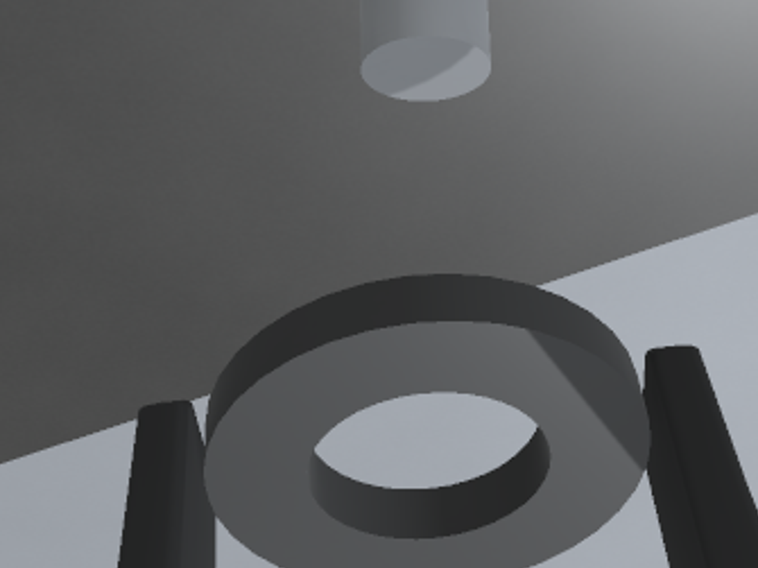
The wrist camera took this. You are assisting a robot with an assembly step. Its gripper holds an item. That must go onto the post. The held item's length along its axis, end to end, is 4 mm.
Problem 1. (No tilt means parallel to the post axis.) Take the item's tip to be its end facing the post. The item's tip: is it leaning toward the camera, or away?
away

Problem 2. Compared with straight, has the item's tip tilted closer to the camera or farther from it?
Farther from the camera.

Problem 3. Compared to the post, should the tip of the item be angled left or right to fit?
Right.

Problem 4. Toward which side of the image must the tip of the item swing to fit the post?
Right

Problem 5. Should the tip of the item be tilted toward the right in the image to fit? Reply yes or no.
yes

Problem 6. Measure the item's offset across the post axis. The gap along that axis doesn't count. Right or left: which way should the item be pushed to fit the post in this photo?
It should be pushed to the right.
